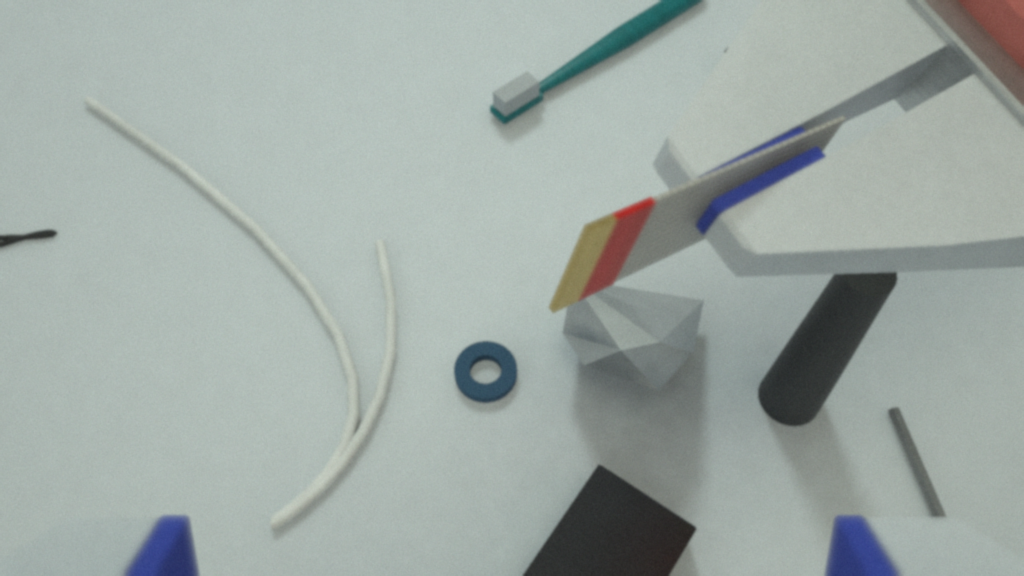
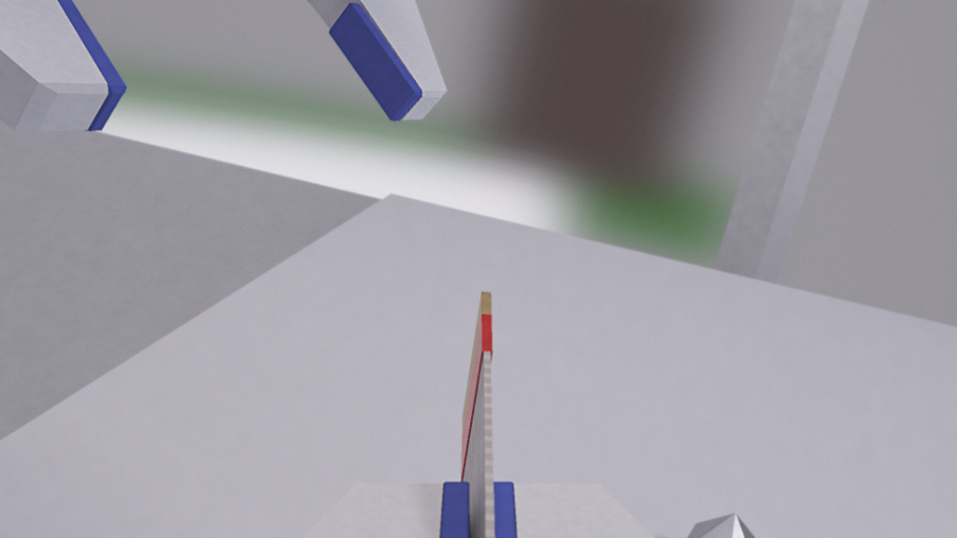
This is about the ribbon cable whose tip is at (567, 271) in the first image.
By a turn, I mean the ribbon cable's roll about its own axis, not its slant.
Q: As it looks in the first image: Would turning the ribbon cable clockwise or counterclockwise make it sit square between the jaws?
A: Clockwise
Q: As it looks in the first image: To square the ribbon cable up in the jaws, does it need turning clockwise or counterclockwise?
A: Clockwise
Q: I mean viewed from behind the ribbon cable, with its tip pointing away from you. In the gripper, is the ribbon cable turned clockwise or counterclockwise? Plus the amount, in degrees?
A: Clockwise, 7.2°
